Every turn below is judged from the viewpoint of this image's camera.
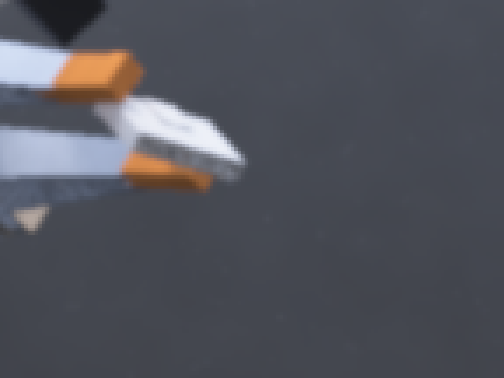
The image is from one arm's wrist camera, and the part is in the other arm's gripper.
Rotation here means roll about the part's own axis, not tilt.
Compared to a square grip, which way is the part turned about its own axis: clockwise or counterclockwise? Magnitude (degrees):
26 degrees counterclockwise
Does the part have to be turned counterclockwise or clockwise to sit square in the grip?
clockwise
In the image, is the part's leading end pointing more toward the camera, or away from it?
toward
